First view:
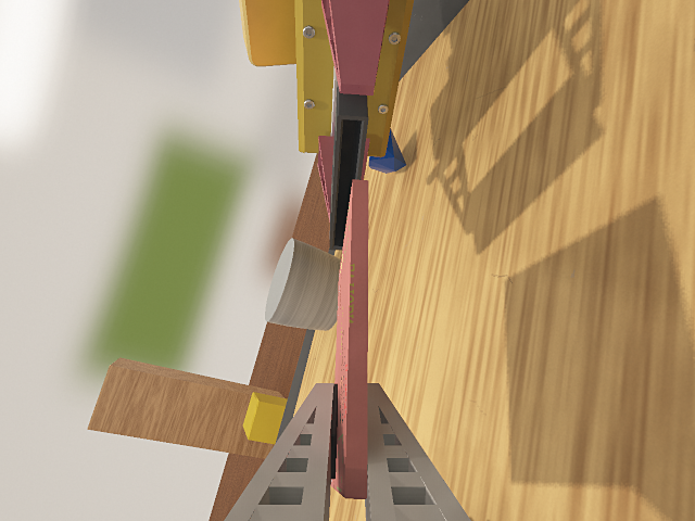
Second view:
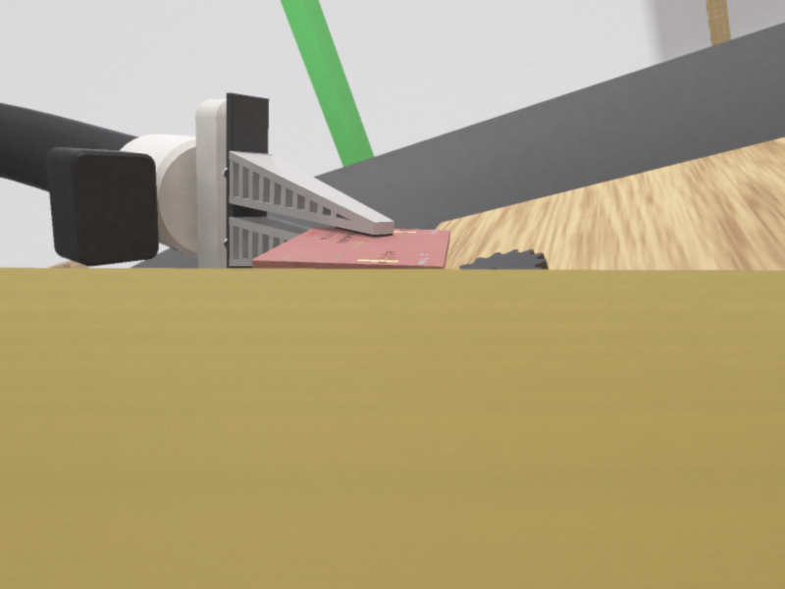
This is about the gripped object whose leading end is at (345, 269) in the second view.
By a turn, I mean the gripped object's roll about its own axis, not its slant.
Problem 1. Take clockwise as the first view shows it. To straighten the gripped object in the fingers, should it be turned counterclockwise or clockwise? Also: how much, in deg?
4° counterclockwise
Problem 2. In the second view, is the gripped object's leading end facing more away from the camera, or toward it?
Toward
